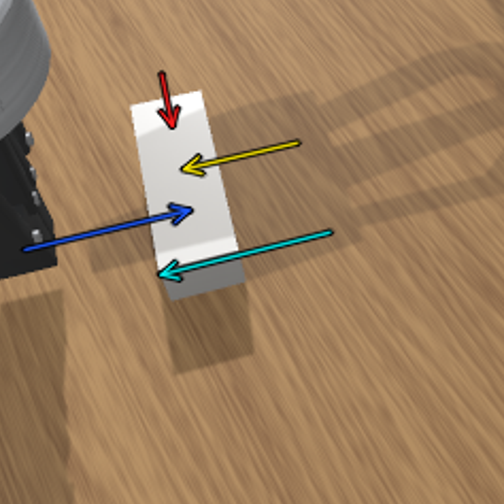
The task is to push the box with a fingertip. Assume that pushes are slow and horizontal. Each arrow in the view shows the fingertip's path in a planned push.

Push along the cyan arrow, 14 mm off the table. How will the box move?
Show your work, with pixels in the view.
The push goes from [330, 232] to [161, 274].
In the view, it goes mostly left.
The center of mass is at [186, 191]. Projected to the push's height, it's at [185, 186].
The push's line passes below the center of mass.
Pushing left, below the center of mass, turns it clockwise.
Answer: It slides, and turns clockwise by about 45° (seen from above).
